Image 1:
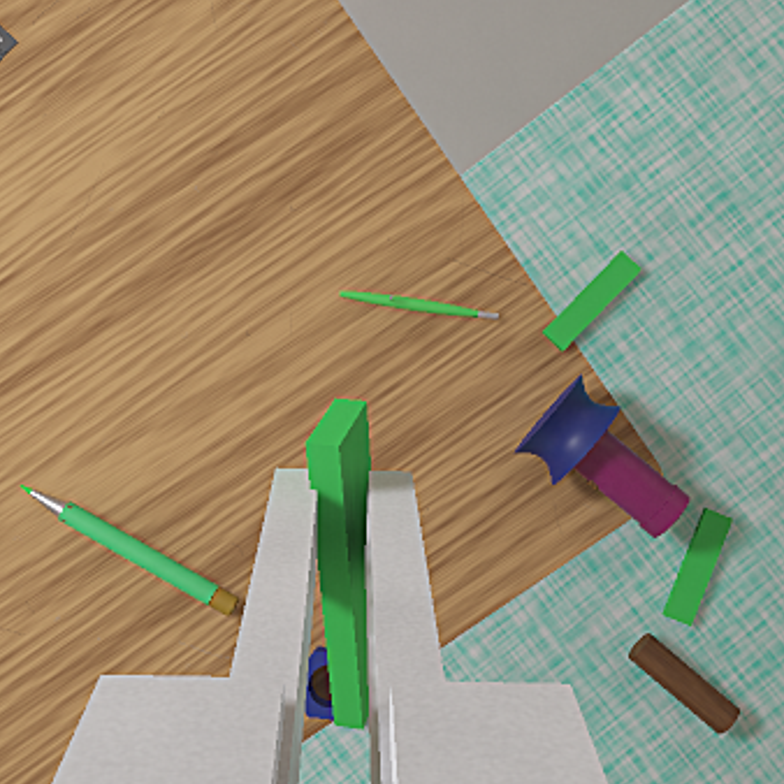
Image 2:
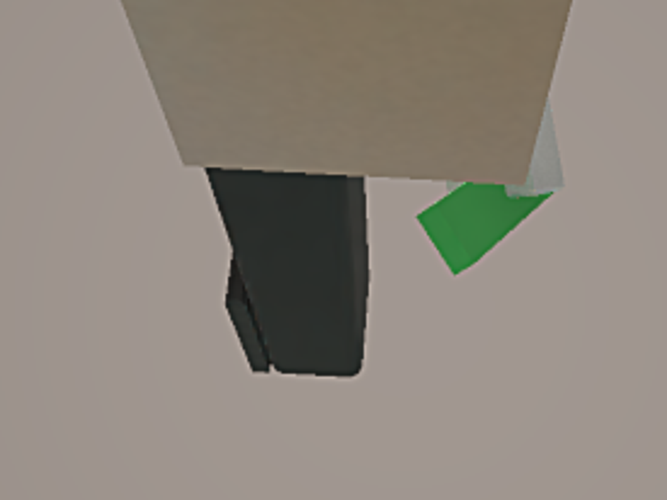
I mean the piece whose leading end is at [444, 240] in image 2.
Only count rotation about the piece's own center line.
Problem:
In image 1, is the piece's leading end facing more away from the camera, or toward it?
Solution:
Away

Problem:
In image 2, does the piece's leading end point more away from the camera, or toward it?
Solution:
Toward

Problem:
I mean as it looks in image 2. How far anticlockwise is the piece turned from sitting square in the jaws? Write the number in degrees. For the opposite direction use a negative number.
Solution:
17.1
